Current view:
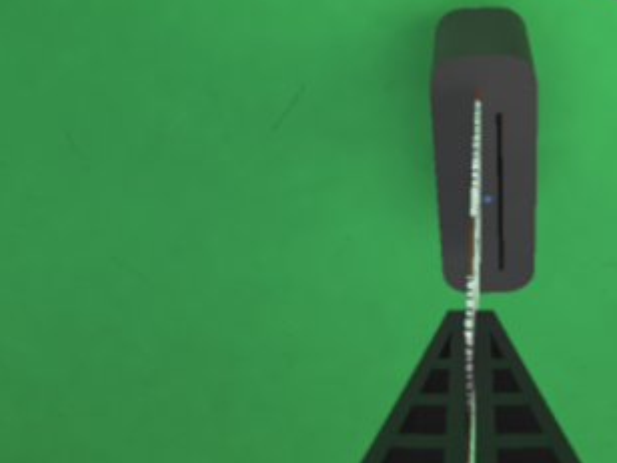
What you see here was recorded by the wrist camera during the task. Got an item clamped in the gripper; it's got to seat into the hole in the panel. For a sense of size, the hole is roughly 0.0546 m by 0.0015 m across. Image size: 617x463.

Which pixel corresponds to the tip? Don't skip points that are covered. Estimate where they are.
[478, 175]
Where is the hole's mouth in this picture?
[500, 197]
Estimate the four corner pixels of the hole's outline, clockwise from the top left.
[496, 115], [501, 115], [503, 268], [498, 268]
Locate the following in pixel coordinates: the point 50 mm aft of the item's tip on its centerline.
[473, 301]
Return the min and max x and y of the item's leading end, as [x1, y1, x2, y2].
[476, 90, 479, 248]
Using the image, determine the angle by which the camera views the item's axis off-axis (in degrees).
33 degrees
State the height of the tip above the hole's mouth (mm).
2 mm
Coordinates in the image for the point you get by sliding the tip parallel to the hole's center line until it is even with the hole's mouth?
[478, 170]
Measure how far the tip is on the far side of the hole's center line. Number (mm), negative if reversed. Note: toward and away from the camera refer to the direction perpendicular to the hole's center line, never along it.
-10
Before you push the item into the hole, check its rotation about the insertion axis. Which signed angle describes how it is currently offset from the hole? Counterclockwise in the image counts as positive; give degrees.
-2°
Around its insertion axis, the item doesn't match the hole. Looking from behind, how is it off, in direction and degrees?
Clockwise by 2°
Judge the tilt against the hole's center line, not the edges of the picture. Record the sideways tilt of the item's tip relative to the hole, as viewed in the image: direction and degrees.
Right, 2°
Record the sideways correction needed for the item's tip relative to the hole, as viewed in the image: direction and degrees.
Left, 2°
